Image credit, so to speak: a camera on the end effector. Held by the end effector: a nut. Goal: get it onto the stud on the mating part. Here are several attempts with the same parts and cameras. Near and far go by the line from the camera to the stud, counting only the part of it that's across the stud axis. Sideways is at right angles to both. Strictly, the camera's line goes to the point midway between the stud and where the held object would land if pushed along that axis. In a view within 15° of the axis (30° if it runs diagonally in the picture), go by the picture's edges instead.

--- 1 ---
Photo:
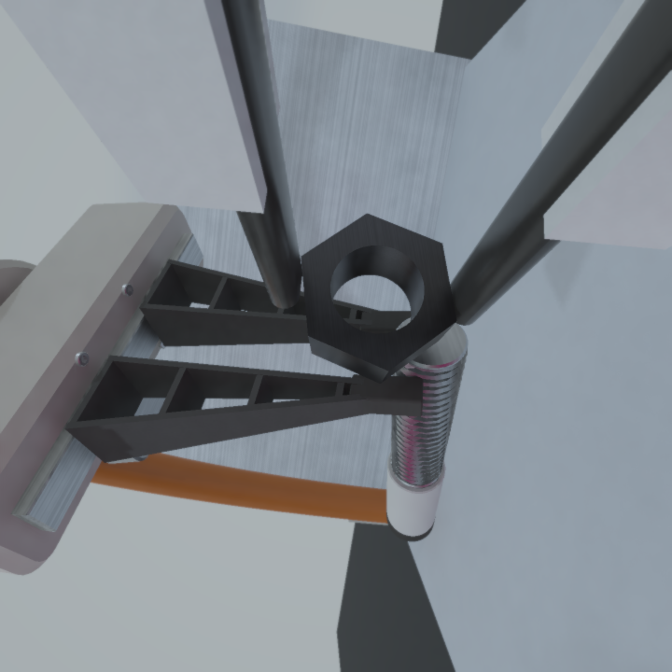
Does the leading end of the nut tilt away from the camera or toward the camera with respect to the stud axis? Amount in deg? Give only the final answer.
Away, 26 degrees

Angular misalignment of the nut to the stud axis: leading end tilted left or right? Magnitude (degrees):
Left, 8 degrees

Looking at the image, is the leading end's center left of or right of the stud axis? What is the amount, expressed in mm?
Left, 19 mm

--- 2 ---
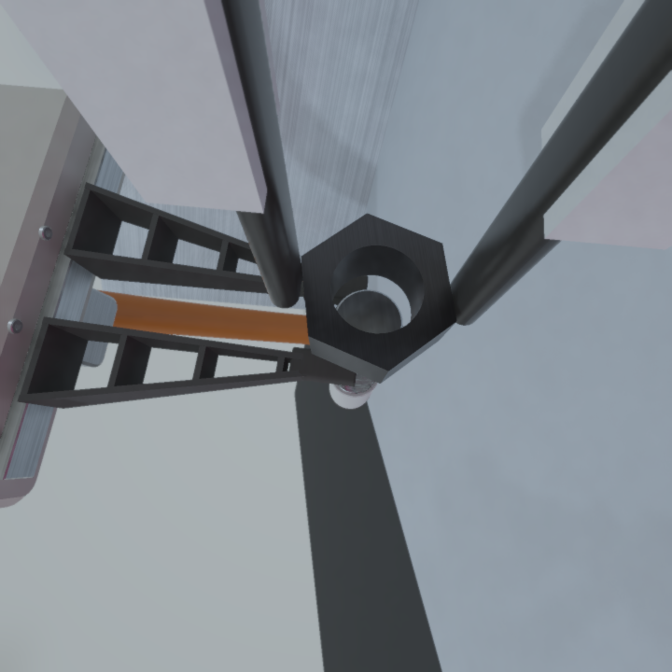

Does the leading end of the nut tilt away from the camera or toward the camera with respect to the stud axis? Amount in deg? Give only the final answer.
0 degrees

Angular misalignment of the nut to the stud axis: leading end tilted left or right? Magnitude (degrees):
0 degrees

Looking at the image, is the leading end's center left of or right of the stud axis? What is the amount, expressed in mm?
0 mm

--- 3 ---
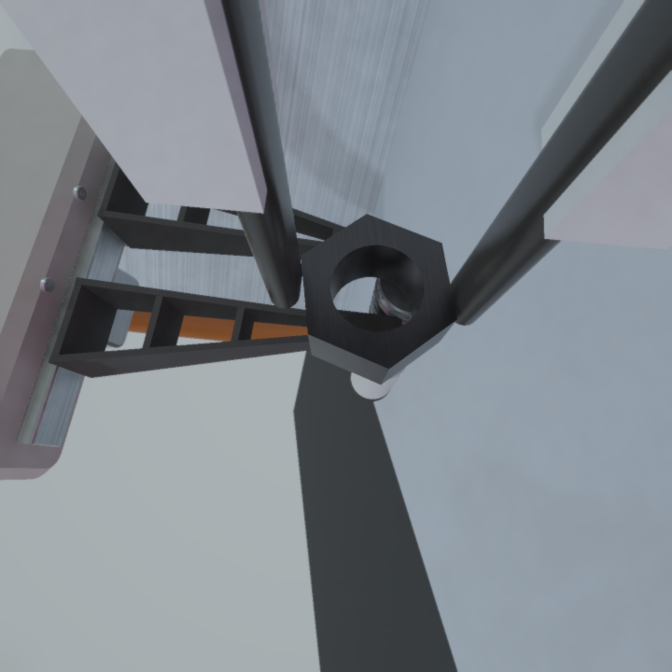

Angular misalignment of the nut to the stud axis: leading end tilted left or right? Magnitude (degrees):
0 degrees

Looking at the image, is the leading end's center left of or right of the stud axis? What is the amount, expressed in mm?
Left, 9 mm

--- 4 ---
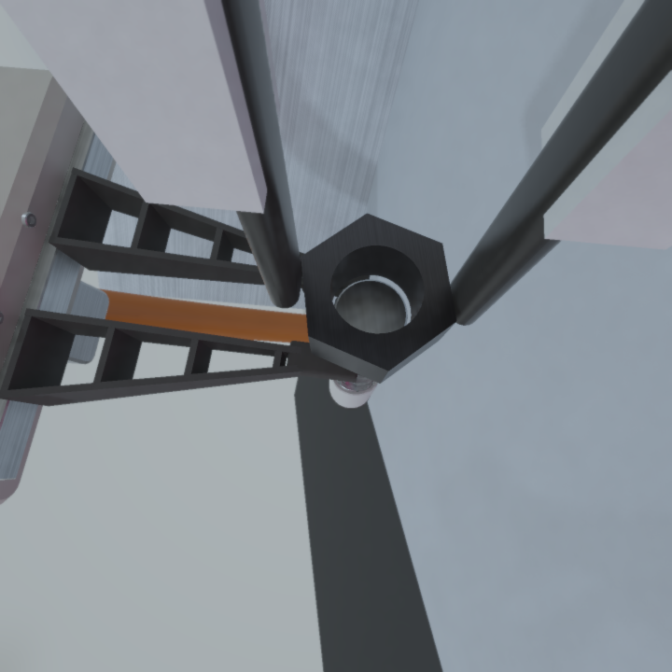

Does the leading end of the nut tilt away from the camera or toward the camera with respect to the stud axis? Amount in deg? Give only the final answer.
0 degrees

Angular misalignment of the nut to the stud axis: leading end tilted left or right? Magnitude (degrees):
0 degrees

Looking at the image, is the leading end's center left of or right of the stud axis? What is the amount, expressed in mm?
0 mm
